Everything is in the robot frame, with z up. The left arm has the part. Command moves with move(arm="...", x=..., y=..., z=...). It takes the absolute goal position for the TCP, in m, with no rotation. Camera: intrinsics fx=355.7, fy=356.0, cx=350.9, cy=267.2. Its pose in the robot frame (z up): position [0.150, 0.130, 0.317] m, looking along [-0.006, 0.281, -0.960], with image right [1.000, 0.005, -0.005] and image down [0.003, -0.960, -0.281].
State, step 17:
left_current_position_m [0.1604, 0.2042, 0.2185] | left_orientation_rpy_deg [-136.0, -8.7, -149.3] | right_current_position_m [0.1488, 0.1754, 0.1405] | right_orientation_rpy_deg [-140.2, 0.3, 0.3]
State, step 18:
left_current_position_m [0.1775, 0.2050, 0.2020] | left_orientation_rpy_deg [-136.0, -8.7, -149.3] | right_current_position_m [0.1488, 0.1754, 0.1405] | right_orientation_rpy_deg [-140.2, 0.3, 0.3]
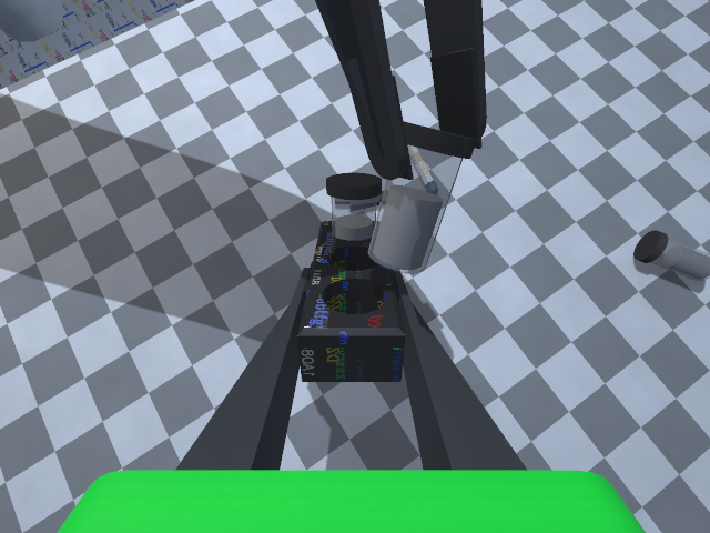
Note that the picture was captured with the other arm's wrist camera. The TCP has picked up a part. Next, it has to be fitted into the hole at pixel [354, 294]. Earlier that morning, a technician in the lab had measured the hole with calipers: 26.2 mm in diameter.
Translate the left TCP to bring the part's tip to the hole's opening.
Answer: move(arm="left", x=0.1606, y=0.1908, z=0.2025)
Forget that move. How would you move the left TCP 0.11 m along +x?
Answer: move(arm="left", x=0.2875, y=0.2050, z=0.2020)
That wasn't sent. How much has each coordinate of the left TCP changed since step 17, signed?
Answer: [0.0171, 0.0008, -0.0165]
